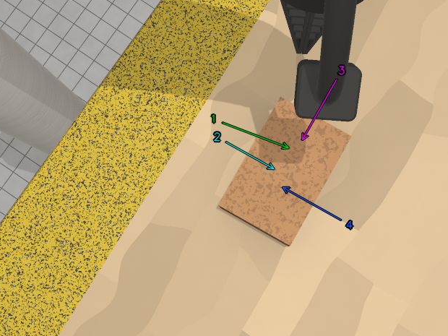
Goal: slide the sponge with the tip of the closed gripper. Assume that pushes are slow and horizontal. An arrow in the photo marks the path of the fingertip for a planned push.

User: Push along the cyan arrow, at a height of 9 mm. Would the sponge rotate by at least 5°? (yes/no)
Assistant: no

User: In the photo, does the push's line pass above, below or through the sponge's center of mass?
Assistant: Through it

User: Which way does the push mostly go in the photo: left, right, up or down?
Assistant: right

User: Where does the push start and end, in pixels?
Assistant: From [226, 142] to [273, 168]
